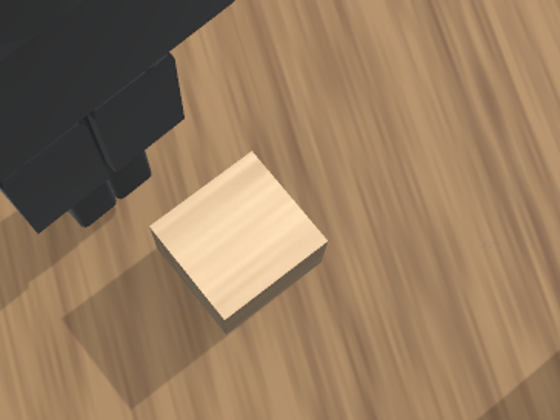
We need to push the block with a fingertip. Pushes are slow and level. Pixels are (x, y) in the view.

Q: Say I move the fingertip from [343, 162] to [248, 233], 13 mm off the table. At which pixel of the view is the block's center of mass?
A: [238, 245]

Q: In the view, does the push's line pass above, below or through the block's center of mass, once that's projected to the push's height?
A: Through it

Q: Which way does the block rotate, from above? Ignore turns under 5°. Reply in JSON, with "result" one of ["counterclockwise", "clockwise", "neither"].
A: {"result": "neither"}
